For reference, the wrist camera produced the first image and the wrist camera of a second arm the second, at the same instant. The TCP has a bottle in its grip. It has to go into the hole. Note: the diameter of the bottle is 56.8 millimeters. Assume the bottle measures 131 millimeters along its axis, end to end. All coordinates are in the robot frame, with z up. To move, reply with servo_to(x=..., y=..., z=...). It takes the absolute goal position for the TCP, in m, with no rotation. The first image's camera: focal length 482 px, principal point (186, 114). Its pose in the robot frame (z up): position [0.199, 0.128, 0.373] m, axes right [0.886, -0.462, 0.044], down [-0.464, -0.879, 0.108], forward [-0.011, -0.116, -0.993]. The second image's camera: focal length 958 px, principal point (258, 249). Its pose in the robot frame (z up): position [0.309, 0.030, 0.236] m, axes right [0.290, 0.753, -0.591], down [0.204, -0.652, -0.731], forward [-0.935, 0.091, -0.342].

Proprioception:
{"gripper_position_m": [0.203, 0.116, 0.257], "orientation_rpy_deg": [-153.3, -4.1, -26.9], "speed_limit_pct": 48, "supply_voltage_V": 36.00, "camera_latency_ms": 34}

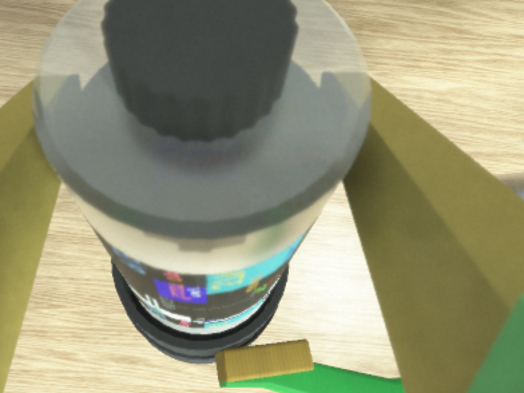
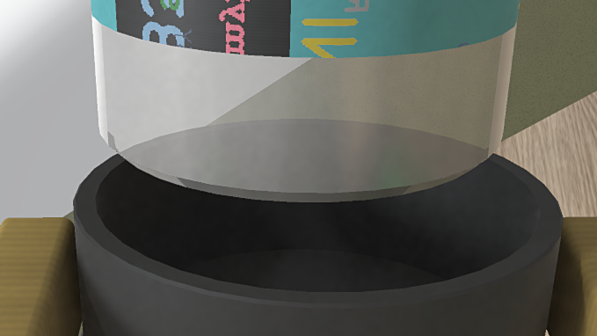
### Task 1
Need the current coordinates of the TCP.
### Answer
[0.203, 0.116, 0.257]

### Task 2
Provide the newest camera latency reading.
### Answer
34 ms

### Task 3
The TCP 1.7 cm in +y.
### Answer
servo_to(x=0.203, y=0.133, z=0.257)

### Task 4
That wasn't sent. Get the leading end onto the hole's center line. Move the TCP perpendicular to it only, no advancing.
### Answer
servo_to(x=0.204, y=0.118, z=0.255)
